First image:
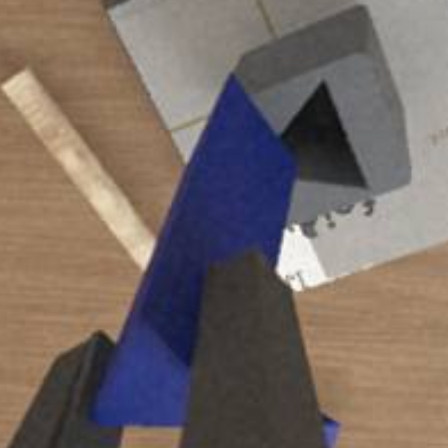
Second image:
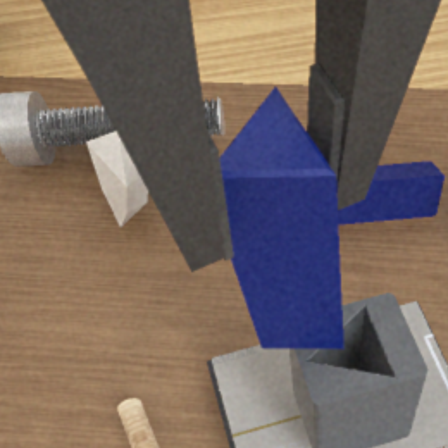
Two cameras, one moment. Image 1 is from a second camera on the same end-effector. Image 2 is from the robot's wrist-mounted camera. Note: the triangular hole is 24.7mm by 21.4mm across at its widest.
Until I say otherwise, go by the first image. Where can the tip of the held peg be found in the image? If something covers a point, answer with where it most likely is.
(238, 133)

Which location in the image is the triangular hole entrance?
(313, 148)

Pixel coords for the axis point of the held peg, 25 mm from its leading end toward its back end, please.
(218, 198)

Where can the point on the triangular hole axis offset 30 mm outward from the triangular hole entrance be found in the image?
(305, 209)

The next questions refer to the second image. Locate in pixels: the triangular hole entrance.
(355, 346)

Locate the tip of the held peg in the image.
(303, 328)

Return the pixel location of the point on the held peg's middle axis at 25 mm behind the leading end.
(296, 285)

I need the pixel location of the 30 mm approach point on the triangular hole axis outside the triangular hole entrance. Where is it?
(360, 282)

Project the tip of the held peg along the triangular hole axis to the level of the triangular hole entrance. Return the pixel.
(304, 332)

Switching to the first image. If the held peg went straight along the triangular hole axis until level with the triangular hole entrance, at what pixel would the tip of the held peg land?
(240, 129)

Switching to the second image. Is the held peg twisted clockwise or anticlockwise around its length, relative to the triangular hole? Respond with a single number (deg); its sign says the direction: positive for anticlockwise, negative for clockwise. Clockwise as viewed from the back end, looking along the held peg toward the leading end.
10

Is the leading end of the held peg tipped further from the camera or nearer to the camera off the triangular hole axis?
Further

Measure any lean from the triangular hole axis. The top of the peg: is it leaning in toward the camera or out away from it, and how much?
In toward the camera, 8 degrees

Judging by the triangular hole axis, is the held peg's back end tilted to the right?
No

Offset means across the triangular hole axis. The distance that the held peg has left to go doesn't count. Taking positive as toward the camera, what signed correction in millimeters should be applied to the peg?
+4.8 mm

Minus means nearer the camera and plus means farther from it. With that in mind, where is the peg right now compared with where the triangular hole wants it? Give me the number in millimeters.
+4.8 mm

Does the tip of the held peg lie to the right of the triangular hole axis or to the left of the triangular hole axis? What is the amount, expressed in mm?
14.6 mm left
